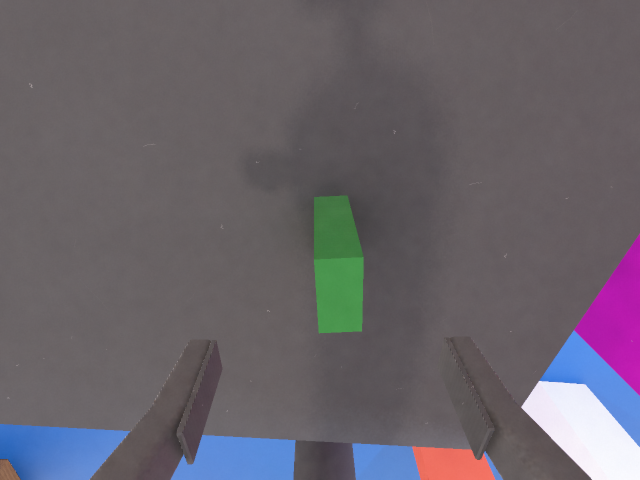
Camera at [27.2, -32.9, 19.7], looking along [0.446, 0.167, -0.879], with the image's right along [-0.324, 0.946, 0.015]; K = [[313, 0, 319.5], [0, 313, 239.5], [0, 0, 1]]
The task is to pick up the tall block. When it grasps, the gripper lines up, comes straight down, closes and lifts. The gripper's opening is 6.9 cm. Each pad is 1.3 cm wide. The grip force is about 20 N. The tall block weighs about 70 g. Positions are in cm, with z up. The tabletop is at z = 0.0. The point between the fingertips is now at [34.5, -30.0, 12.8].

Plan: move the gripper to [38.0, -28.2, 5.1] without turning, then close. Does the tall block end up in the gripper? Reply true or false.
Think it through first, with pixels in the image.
Open fingertips: [273, 296] and [390, 295]
Their height above the table: 5.1 cm
Way in: clear.
The fingers overlap it by 2.7 cm from their tips.
Width at the pads: 2.2 cm
Once gripped, the pads press on it head-on.
Weight: about 70 g
Center of mass: [334, 255], 2.0 cm horizontally from the middle of where it's gripped
The pads can hold that.
Answer: true
